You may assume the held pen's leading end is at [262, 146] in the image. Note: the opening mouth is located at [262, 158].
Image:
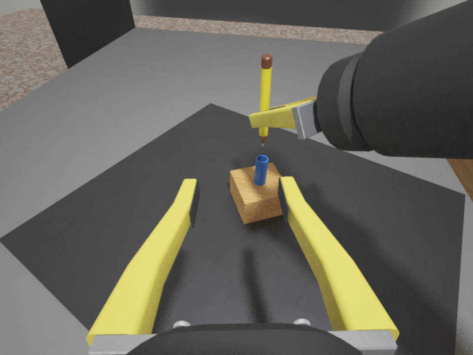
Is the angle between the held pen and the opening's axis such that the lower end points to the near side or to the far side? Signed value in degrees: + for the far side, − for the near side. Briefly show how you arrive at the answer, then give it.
If it were straight, the held pen would be seen about 54° from end-on
It's seen about 49° from end-on
Its upper end leans 54 - 49 = 5° to the near side, so its lower end points to the far side
So: 5

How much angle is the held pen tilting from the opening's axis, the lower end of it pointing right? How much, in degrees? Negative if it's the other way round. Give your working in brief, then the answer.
Lower end at [262, 146]
50 mm back along its center line: [264, 106]
If it were straight, that would be at [267, 104]
The difference has a component of 2.3 px left
At about 1.03 px/mm, that's 2.3 / 1.03 = 2.2 mm
Its upper end leans asin(2.2 / 50) = 3° that way, so its lower end points right
So: 3

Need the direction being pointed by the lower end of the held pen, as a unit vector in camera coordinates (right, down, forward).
[0.04, 0.67, 0.74]

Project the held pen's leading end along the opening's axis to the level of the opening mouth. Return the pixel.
[261, 158]
